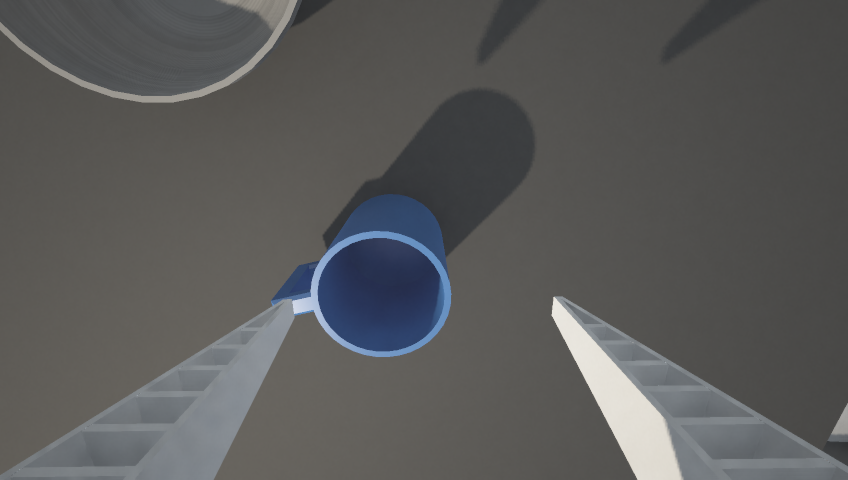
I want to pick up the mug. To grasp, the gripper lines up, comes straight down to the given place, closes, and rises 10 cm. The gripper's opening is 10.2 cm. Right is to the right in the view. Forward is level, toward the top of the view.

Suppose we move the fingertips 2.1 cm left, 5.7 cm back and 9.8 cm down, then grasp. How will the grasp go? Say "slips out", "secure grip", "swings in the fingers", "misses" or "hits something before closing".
slips out

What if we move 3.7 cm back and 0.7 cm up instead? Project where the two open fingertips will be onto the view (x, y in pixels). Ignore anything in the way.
[298, 397] and [548, 394]

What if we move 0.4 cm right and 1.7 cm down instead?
[316, 288] and [549, 286]

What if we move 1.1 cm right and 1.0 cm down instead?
[326, 296] and [569, 294]

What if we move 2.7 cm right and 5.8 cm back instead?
[368, 423] and [598, 421]

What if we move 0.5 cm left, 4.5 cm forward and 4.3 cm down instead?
[301, 175] and [522, 173]

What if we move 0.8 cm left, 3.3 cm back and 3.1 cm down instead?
[303, 336] and [508, 334]

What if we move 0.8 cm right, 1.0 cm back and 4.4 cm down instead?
[338, 282] and [537, 280]

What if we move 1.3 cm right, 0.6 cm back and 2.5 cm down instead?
[339, 292] and [560, 290]
